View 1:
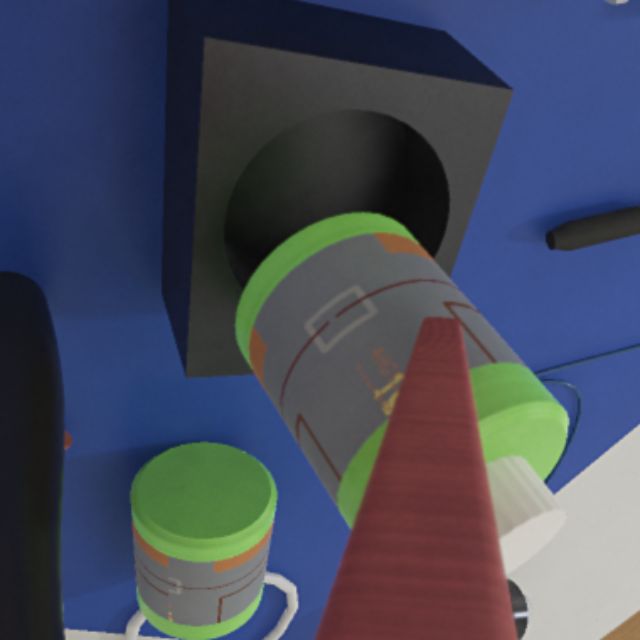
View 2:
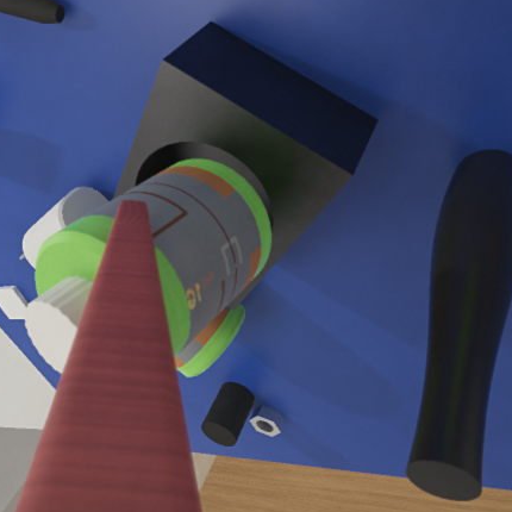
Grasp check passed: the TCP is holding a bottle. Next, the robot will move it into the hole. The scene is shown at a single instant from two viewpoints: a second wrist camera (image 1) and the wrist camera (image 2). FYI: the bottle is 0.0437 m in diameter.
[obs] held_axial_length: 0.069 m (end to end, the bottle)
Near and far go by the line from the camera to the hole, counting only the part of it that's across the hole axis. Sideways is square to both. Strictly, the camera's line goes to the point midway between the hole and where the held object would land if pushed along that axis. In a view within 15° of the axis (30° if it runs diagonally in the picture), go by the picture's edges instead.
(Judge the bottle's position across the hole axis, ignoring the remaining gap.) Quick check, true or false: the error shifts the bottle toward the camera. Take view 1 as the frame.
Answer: False

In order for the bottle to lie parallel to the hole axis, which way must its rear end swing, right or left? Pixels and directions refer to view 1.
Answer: Left

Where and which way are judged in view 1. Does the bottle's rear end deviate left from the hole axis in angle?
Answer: No

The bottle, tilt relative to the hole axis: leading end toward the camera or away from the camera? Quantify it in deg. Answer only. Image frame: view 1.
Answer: 10° toward

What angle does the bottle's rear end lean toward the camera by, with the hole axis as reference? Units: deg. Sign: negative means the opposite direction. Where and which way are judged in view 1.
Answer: -10
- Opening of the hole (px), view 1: (343,229)
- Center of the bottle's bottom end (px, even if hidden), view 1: (328,297)
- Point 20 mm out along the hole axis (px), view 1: (374,281)
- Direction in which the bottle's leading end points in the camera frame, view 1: [-0.53, -0.73, 0.44]
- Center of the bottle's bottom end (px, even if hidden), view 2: (209,224)
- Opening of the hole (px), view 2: (199,211)
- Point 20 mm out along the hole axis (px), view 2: (174,244)
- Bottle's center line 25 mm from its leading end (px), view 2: (164,258)
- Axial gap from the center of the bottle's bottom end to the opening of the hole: 12.6 mm
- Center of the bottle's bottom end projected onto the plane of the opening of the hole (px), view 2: (224,202)
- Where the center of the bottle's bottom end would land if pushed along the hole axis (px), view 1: (311,264)
